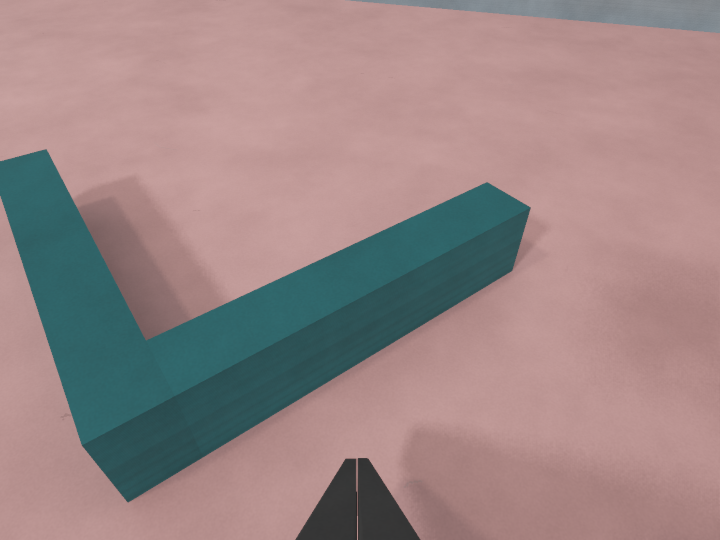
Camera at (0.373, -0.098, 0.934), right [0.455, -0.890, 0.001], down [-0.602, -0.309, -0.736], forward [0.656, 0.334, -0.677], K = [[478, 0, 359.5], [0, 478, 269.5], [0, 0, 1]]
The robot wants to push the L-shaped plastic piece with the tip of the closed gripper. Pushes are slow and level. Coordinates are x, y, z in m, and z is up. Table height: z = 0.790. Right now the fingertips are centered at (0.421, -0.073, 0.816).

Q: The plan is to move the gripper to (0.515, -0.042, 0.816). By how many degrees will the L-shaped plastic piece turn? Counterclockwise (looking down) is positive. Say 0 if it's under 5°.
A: 15

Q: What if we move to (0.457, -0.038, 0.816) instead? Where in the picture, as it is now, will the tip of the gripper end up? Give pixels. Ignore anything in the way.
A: (313, 326)

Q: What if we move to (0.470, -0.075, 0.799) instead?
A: (430, 370)

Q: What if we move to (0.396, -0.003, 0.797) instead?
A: (106, 469)
